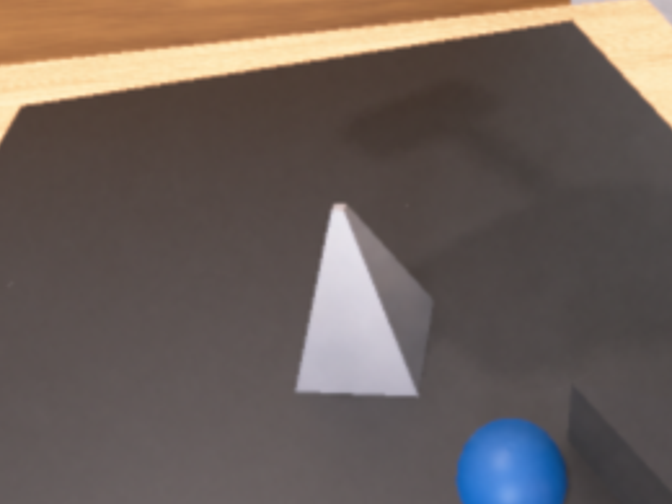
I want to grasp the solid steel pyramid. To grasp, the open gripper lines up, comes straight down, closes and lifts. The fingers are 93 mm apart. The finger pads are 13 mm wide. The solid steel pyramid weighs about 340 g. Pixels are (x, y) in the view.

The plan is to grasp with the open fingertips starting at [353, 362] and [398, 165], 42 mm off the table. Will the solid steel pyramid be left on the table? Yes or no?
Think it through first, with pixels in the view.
Way in: clear.
The fingers overlap it by 21 mm from their tips.
Width at the pads: 17 mm
Once gripped, the pads press on it about 15° from head-on.
Weight: about 340 g
Center of mass: [361, 310], 6 mm horizontally from the middle of where it's gripped
The pads can hold that.
Answer: No
